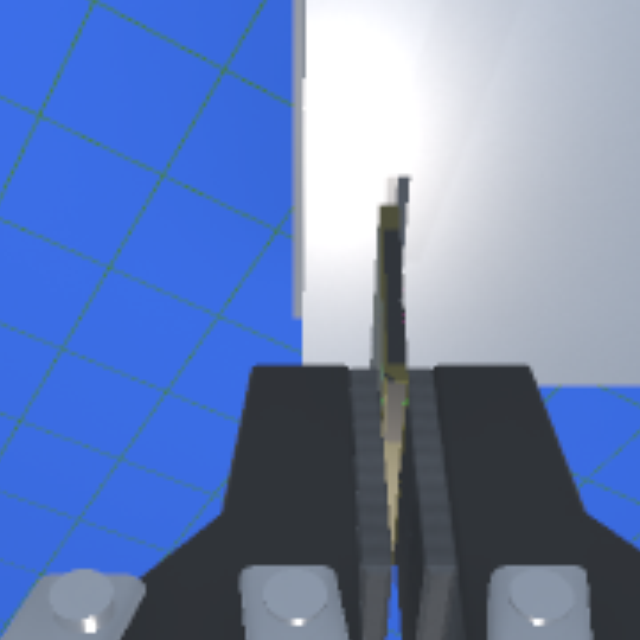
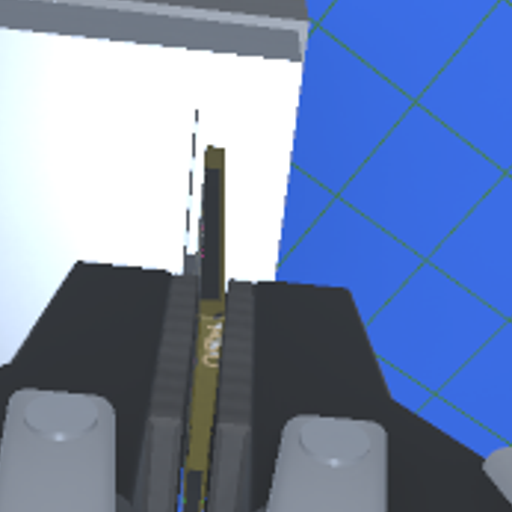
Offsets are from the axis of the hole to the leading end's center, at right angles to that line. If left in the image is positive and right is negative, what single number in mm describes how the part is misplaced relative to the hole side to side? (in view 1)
+1 mm
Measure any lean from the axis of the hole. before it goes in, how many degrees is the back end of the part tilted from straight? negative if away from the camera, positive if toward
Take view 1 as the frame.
+6.7°
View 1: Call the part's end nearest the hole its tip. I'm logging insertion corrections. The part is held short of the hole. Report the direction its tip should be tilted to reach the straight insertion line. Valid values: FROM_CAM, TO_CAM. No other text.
TO_CAM
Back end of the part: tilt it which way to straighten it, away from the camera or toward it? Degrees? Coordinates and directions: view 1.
Away from the camera, 6.7°
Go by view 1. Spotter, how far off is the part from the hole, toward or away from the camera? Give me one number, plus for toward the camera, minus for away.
+1 mm
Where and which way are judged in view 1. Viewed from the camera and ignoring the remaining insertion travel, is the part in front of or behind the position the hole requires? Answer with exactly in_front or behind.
in_front
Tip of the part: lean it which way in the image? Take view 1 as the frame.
Left
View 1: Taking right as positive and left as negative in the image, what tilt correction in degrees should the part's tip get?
-1.8°
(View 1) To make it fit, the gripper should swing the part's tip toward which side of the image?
Left
